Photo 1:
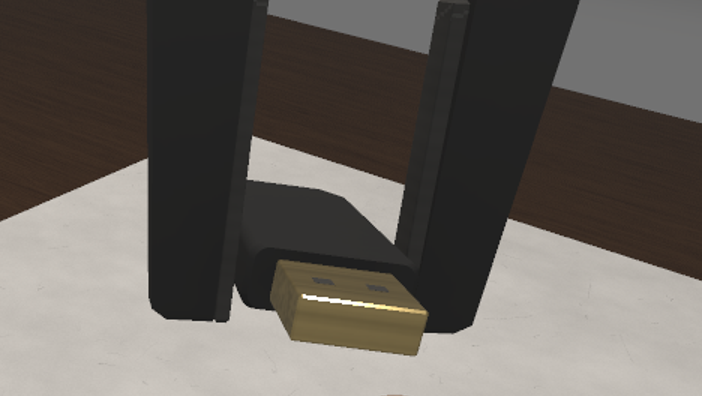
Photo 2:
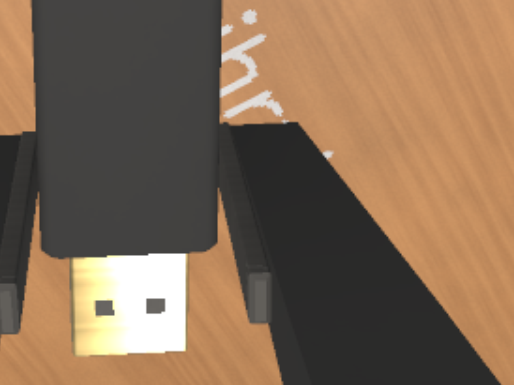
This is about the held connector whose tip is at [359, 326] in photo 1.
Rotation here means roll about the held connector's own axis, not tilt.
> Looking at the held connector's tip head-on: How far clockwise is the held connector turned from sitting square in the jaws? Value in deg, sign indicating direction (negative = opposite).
4
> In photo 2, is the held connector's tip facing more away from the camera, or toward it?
Away
